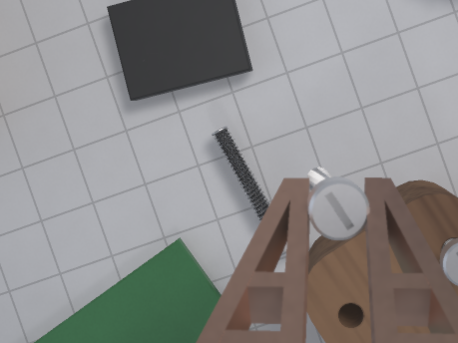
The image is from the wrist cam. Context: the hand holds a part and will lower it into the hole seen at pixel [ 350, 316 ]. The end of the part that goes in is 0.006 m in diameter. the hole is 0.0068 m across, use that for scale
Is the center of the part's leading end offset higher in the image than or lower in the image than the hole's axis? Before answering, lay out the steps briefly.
Tip at [318, 178], hole at [350, 316]
Gap along the axis ≈ 17.6 mm
Pushed straight in, it lands at [318, 172]
Its miss has a component of 143.2 px up in the image
Scale that way ≈ 3.71 px/mm
Offset = 143.2 / 3.71 = 38.6 mm
So: Higher

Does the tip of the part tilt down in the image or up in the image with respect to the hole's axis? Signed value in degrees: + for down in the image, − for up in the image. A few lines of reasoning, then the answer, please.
Tip at [318, 178]
30 mm back along its center line: [331, 199]
If it were straight, that would be at [317, 193]
The difference has a component of 5.6 px down in the image
At about 4.89 px/mm, that's 5.6 / 4.89 = 1.1 mm
Its rear end leans asin(1.1 / 30) = 2° that way, so its tip points up in the image
So: -2
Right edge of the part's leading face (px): [330, 178]
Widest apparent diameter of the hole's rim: 25 px
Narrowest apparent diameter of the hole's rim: 25 px
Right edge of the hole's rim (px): [363, 316]
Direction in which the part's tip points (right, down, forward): [-0.01, -0.07, 1.00]
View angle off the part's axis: 10 degrees
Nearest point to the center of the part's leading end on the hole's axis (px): [353, 336]
